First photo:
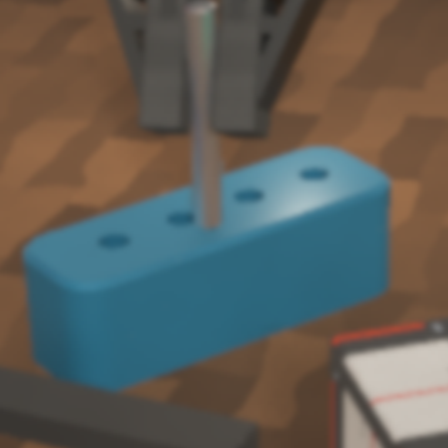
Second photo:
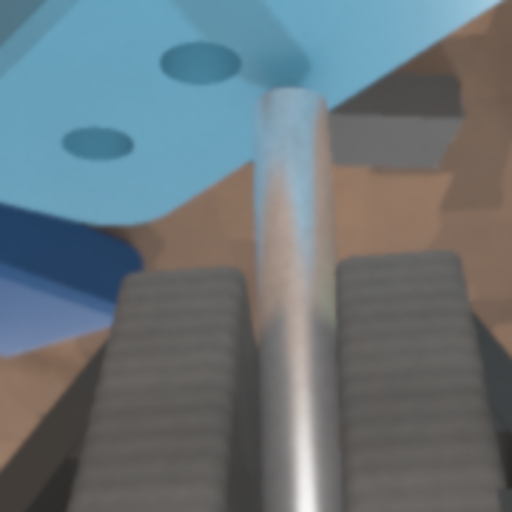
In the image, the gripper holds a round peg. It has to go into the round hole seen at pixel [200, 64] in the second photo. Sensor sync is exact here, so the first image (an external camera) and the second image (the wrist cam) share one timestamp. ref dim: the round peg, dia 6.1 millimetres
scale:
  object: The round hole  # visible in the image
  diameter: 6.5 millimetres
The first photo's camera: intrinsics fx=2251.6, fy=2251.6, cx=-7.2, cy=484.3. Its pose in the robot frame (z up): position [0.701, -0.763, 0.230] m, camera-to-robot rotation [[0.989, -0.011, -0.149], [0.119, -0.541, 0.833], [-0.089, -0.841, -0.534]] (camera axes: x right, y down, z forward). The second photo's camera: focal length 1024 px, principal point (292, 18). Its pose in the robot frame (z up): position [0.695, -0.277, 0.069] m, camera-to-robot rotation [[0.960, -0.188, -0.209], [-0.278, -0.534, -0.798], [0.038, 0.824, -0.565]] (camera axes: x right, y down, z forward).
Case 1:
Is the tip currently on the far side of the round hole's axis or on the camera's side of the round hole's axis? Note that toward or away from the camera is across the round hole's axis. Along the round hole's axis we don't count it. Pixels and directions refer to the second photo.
far side
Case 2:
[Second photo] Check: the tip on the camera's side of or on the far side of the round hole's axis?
far side
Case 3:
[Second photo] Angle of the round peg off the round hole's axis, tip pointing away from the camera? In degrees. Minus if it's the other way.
0
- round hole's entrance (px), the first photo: (182, 218)
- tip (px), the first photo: (208, 224)
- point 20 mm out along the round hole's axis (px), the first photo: (177, 128)
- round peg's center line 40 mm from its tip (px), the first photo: (201, 37)
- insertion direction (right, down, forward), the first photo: [0.09, 0.84, 0.53]
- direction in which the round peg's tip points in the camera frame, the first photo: [0.09, 0.85, 0.53]
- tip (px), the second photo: (289, 100)
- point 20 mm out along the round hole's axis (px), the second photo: (197, 311)
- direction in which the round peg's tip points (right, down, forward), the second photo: [-0.04, -0.82, 0.57]
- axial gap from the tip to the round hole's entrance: 1 mm
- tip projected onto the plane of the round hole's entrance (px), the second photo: (289, 86)
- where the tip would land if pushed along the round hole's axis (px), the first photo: (208, 230)
